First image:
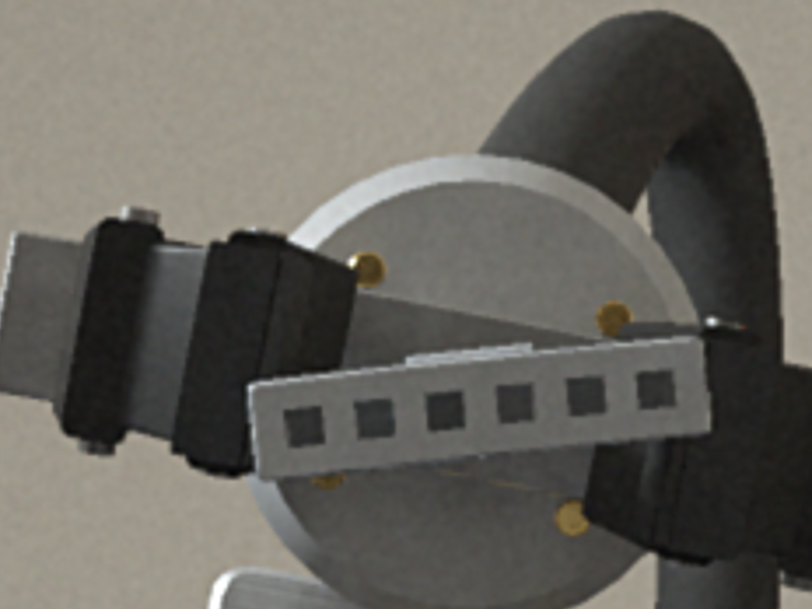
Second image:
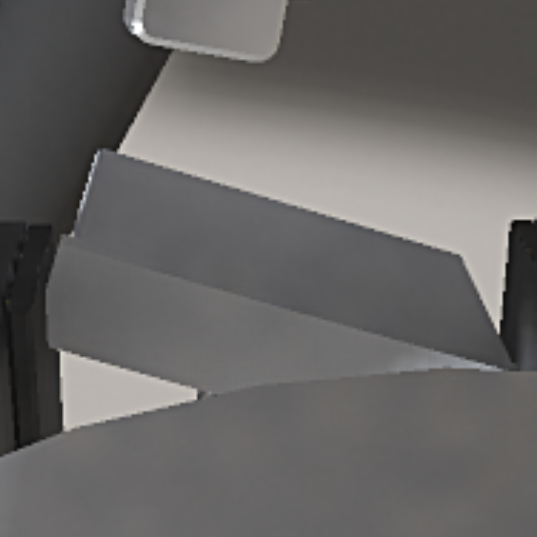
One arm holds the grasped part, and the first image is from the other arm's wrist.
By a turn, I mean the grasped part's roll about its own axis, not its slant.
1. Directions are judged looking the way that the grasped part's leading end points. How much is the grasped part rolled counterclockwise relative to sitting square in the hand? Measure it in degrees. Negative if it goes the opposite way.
-17
